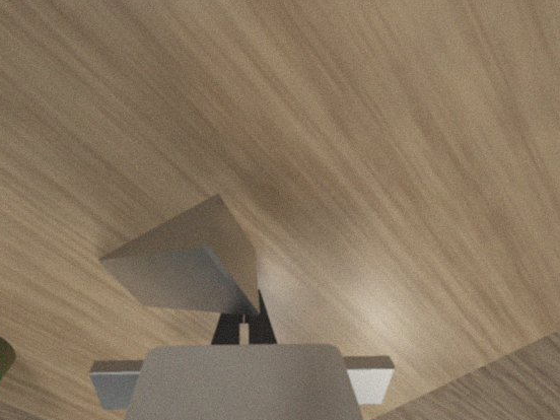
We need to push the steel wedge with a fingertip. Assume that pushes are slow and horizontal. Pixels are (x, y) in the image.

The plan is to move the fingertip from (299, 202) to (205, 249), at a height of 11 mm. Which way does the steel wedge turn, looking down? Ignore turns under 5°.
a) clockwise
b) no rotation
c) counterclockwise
b
